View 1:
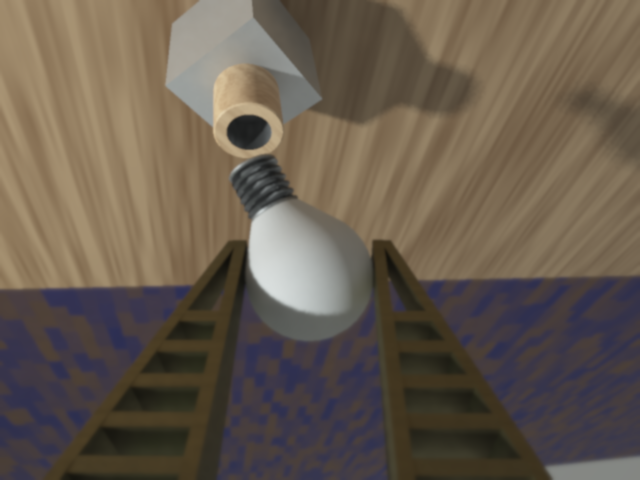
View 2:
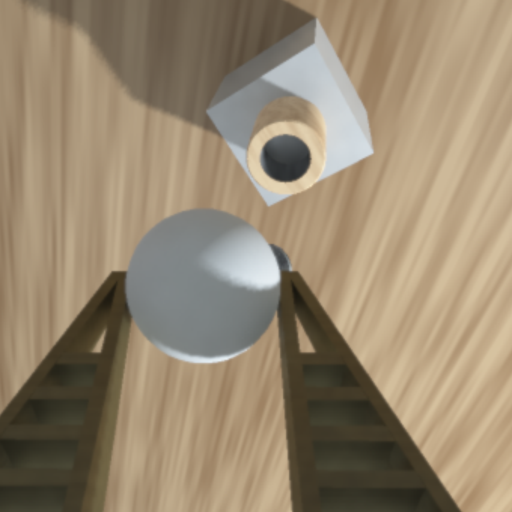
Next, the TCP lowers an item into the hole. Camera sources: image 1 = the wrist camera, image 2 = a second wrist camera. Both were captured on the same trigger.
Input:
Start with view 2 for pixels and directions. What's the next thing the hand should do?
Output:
Swing the item's back end 23° to the right and 24° away from the viewer, pivoting on its leading end. Move the item 14.0 mm toward the viewer. Then push it straight in.
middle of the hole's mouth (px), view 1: (249, 132)
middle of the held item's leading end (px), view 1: (251, 167)
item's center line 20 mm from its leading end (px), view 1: (293, 244)
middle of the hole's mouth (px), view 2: (285, 159)
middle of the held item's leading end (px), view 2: (268, 269)
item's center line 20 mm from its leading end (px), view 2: (224, 280)
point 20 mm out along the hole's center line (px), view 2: (279, 194)
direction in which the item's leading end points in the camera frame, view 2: [0.49, -0.10, 0.86]
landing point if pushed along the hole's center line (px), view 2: (277, 208)
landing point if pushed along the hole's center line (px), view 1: (246, 90)
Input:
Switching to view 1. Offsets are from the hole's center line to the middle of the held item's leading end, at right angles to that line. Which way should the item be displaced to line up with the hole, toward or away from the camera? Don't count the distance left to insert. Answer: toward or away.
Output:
away
